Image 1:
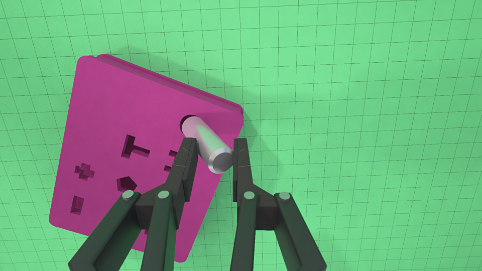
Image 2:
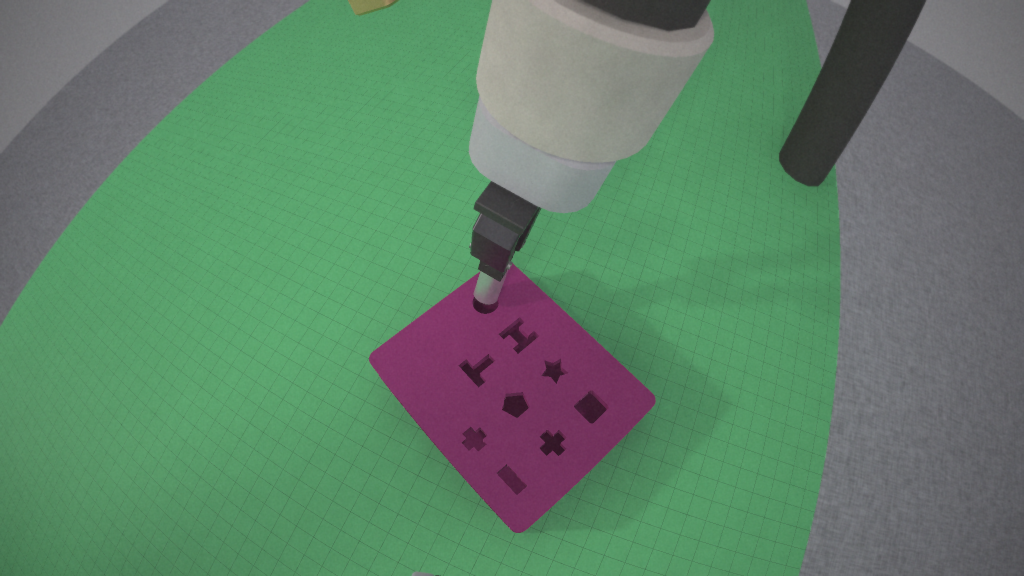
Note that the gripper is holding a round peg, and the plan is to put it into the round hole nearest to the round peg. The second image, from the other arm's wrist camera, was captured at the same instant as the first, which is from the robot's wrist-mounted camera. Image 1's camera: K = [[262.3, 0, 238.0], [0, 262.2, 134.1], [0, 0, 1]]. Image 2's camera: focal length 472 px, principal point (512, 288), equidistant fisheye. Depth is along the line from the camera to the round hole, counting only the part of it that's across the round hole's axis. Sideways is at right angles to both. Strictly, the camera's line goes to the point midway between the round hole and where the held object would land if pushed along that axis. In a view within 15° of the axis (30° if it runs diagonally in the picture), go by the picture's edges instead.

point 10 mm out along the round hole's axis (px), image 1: (189, 130)
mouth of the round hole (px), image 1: (191, 126)
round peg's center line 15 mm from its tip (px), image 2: (490, 280)
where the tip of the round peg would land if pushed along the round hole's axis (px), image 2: (485, 300)
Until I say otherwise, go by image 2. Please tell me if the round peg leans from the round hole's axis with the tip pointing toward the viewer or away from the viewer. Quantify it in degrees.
toward, 20°
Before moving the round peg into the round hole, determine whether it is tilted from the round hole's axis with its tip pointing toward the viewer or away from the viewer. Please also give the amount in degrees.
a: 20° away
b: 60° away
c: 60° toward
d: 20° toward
d
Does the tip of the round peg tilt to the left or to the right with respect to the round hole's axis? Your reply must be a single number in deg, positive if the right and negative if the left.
-19
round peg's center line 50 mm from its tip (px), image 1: (220, 159)
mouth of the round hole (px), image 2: (485, 302)
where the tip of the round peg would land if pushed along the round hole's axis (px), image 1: (193, 124)
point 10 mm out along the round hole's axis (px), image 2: (485, 294)
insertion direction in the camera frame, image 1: [-0.01, -0.34, 0.94]
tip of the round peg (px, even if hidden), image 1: (192, 126)
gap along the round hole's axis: 3.0 mm
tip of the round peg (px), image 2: (484, 298)
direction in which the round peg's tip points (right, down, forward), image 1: [-0.45, -0.39, 0.80]
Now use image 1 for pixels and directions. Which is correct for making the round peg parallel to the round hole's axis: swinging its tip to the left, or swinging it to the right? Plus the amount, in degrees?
right, 26°
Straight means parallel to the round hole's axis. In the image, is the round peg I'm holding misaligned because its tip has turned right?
No
